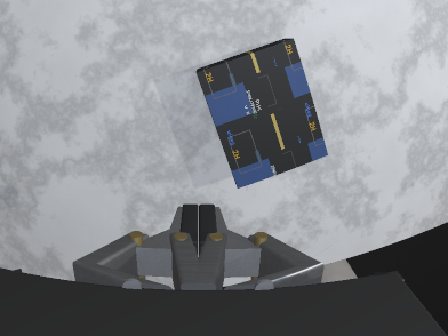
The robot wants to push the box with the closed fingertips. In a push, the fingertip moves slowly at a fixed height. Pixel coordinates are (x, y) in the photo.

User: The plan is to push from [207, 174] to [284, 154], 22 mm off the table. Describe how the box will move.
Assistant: It slides, and turns counterclockwise by about 45° (seen from above).
